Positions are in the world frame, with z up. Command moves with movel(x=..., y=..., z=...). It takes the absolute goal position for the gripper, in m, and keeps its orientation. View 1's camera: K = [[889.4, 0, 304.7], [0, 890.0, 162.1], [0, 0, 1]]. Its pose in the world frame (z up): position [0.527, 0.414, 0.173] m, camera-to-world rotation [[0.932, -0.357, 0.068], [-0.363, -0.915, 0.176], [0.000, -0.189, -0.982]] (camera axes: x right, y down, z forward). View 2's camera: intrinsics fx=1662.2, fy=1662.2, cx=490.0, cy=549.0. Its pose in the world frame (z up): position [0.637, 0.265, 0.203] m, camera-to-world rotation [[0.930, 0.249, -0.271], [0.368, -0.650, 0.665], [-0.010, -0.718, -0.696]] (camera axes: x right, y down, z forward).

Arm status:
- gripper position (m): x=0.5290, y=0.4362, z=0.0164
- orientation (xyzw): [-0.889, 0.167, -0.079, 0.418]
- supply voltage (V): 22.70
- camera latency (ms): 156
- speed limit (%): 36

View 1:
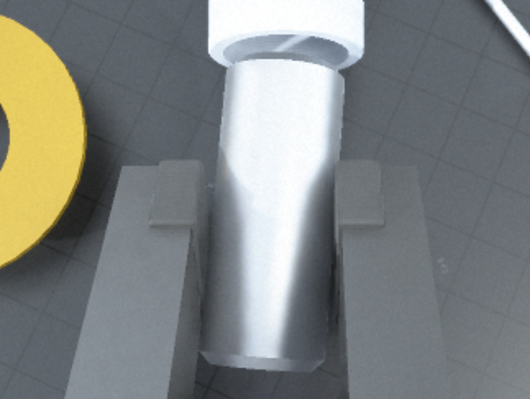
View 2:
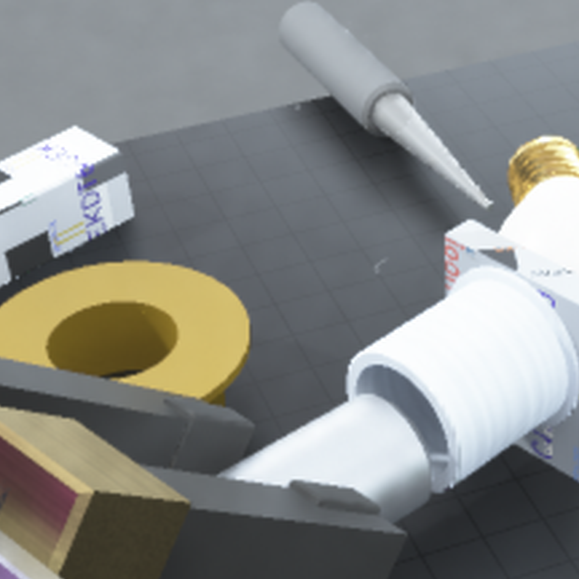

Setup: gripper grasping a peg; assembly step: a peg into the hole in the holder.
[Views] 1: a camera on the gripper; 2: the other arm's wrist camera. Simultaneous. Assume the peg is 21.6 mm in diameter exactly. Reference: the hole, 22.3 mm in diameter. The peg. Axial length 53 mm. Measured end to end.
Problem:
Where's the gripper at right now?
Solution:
x=0.5290, y=0.4362, z=0.0164
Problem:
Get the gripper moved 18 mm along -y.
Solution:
movel(x=0.5290, y=0.4182, z=0.0164)
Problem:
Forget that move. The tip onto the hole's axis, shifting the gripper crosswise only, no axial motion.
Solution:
movel(x=0.5290, y=0.4362, z=0.0209)
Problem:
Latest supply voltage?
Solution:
22.70 V
